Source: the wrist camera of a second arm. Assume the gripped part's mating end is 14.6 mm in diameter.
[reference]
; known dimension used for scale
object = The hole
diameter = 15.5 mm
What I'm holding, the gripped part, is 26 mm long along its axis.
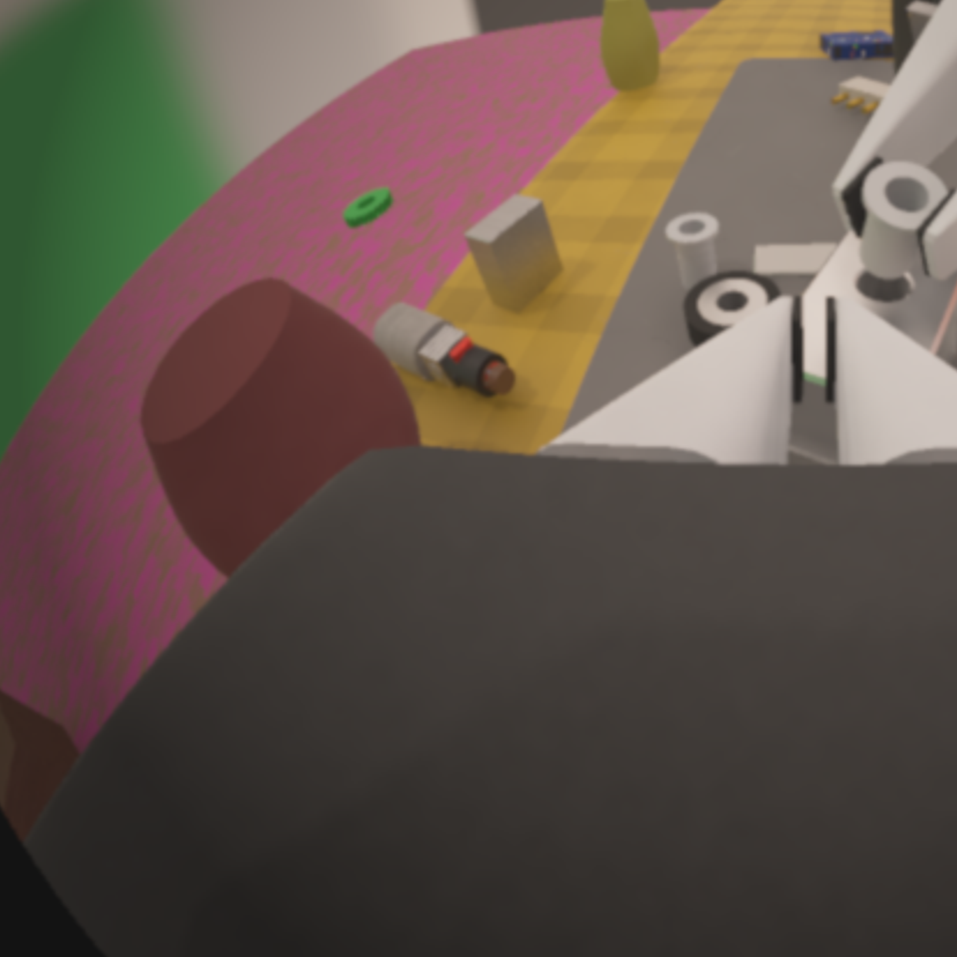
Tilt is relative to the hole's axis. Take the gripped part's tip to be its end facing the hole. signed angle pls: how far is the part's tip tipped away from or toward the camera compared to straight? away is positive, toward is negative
+20°
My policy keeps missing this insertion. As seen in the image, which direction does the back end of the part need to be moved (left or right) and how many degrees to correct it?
Left, 8 degrees
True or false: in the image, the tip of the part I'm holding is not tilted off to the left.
False
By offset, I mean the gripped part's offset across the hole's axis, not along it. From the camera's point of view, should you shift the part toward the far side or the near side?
The far side
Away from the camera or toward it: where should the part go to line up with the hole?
Away from it
